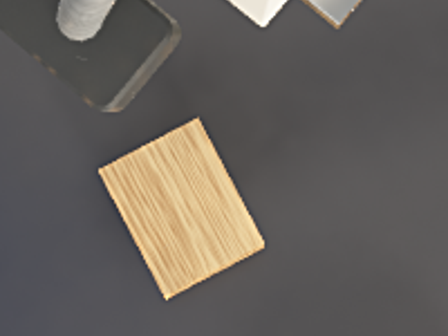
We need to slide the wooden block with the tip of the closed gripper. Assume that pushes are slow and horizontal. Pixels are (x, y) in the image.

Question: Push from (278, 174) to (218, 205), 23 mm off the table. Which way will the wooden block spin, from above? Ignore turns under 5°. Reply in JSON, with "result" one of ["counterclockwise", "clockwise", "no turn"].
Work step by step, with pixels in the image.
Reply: In the image, it goes mostly left.
The center of mass is at (182, 209).
The push's line passes below the center of mass.
Pushing left, below the center of mass, turns it clockwise.
Answer: {"result": "clockwise"}
